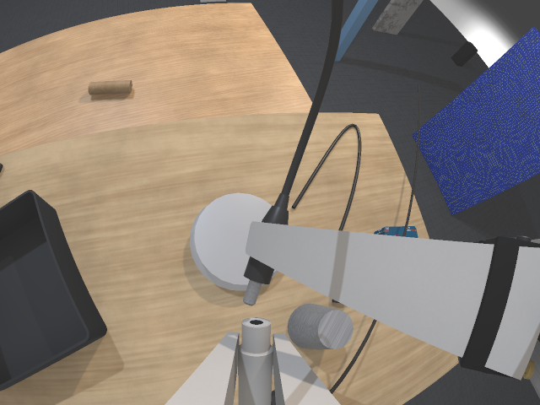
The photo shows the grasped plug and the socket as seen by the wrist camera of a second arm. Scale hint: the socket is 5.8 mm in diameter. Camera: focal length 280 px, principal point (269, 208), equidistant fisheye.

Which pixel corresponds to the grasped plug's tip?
(248, 303)
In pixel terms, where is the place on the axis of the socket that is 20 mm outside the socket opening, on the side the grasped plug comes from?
(257, 277)
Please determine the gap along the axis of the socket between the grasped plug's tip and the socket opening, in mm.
8.0 mm
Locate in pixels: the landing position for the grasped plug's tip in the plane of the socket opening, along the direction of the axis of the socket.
(248, 321)
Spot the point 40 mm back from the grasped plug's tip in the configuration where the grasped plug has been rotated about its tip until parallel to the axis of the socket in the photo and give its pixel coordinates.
(251, 208)
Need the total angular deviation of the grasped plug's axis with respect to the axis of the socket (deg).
17.0°
